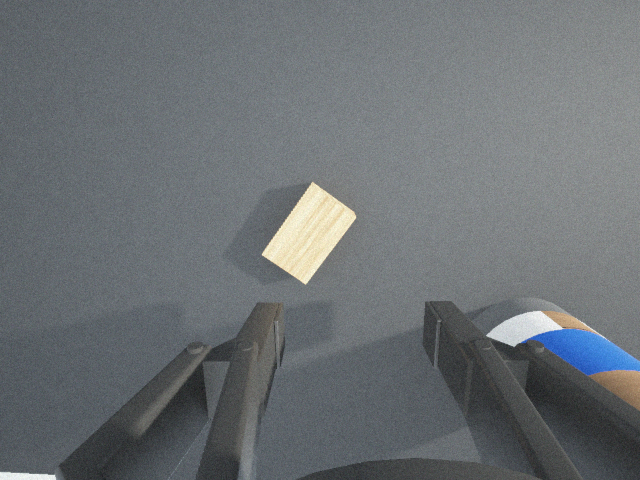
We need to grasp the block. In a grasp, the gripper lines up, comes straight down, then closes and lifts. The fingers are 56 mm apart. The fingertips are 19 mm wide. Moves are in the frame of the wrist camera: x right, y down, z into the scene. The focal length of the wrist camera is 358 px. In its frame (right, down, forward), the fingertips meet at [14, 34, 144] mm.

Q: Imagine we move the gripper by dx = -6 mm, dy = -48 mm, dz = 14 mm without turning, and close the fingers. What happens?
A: It's held firmly, and lifts cleanly.

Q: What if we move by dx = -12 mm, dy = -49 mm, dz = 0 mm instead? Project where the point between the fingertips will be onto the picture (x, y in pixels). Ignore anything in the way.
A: [323, 202]

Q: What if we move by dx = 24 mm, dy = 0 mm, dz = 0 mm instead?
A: [413, 323]

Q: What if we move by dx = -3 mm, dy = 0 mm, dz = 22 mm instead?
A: [343, 312]
